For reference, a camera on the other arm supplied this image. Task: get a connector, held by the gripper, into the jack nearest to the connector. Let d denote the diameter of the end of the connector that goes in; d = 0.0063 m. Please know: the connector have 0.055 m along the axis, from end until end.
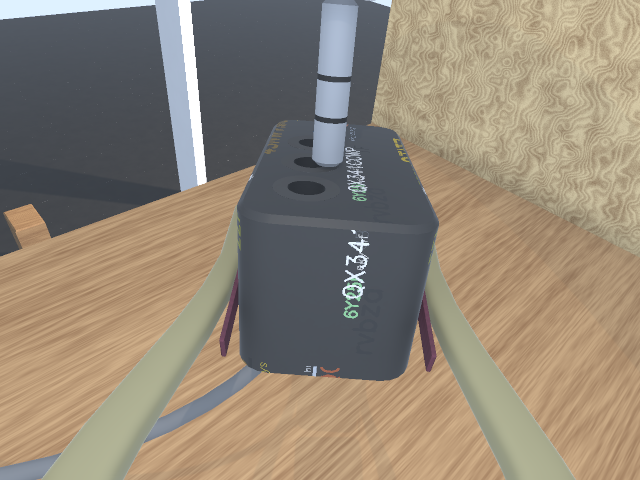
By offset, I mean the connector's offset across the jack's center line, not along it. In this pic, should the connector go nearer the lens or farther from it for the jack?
Farther
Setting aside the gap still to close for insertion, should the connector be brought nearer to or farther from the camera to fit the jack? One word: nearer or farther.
farther
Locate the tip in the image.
(327, 163)
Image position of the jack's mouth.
(310, 162)
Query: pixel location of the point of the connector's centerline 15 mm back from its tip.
(333, 87)
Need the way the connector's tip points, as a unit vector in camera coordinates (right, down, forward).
[-0.07, 0.87, 0.48]
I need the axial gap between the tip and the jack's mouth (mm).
1
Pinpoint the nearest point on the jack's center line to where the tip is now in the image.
(310, 159)
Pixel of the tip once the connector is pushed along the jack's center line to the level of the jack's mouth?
(326, 166)
